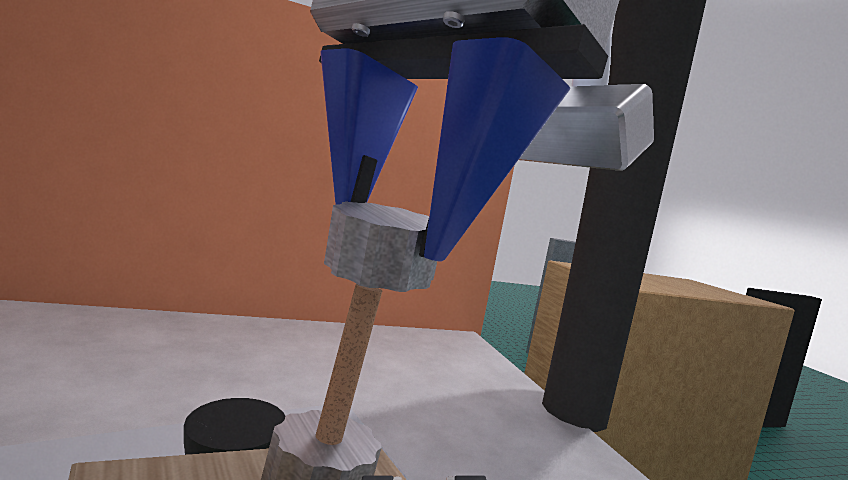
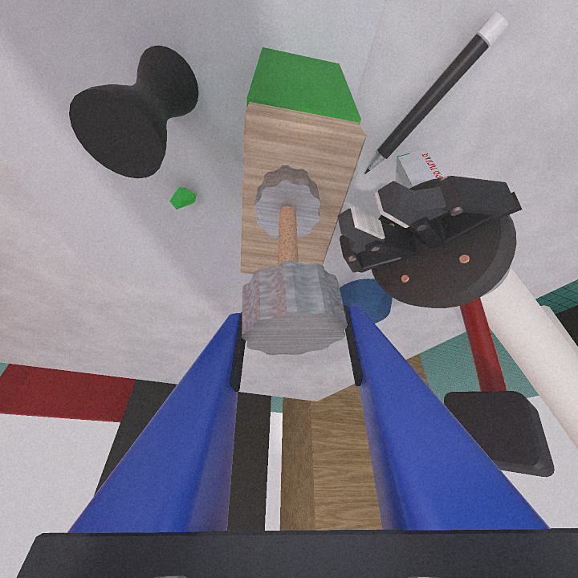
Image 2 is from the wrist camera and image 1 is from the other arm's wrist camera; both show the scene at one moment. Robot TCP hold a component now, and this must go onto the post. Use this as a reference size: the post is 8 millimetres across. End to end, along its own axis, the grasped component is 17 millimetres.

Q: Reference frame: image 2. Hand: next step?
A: Swing the component's back end 4° left and 9° closer to the camera, pivoting on its leading end. Move the component 0.8 mm left and 1.5 mm farther from the camera. Then slide it straight on.
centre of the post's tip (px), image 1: (369, 287)
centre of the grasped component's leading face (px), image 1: (379, 270)
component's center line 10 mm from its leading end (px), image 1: (385, 237)
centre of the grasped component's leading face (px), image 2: (290, 291)
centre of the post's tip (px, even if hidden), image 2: (288, 282)
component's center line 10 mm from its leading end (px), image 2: (293, 317)
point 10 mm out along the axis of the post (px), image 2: (288, 304)
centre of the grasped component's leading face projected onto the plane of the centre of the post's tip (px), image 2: (290, 279)
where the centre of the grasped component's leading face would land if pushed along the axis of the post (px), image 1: (374, 288)

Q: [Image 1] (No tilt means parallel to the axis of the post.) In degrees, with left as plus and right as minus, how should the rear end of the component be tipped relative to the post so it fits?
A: -4°

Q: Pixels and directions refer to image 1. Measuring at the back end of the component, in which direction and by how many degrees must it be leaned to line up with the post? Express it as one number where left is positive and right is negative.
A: -4°
